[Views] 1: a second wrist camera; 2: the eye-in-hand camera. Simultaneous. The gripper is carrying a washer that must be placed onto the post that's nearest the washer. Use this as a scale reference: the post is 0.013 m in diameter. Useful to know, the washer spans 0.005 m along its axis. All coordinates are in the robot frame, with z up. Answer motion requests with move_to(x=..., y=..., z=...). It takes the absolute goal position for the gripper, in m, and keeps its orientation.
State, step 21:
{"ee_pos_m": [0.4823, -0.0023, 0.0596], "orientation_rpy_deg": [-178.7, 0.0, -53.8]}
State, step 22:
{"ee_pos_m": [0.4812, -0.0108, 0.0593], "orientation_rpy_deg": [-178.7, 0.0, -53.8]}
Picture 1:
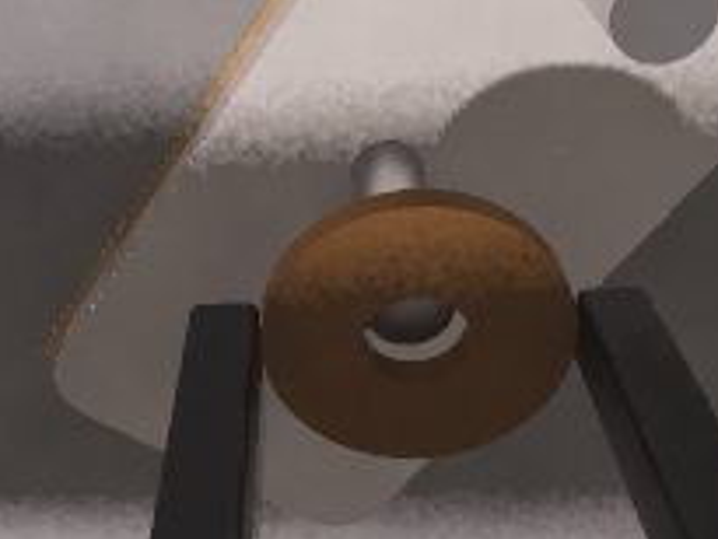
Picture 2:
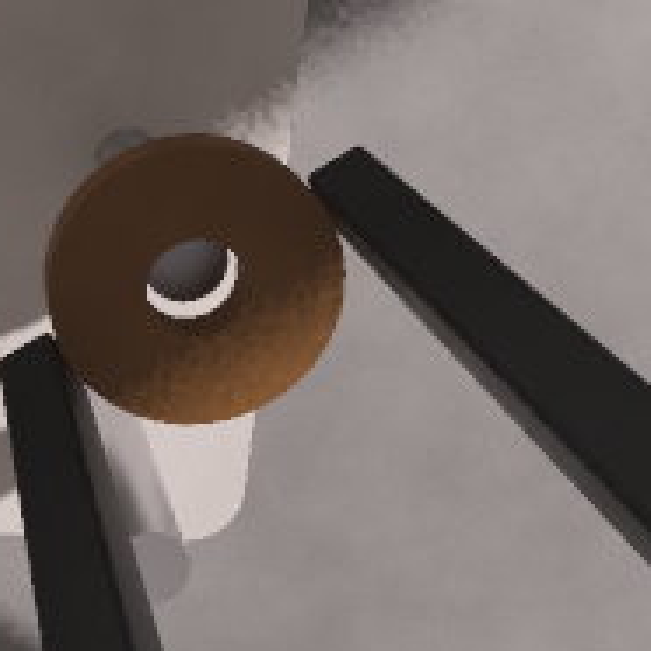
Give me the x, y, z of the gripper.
[0.4812, -0.0108, 0.0593]
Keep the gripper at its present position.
move_to(x=0.4812, y=-0.0108, z=0.0593)
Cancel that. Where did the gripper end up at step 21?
[0.4823, -0.0023, 0.0596]
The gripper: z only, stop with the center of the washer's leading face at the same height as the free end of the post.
move_to(x=0.4812, y=-0.0108, z=0.0566)
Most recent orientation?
[-178.7, 0.0, -53.8]
